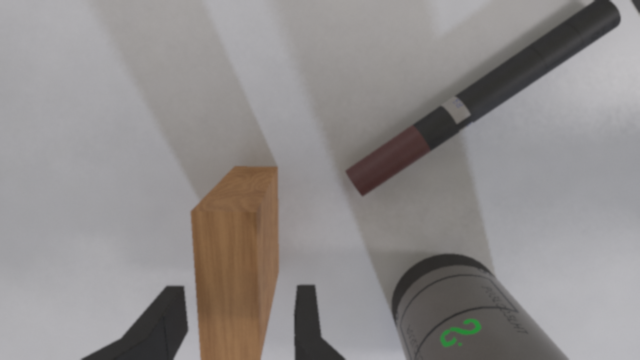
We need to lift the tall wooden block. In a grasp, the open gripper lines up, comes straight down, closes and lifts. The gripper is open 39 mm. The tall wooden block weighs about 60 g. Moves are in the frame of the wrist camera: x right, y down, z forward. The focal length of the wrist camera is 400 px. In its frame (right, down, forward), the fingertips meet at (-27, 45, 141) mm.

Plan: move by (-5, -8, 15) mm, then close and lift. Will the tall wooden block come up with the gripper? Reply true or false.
true
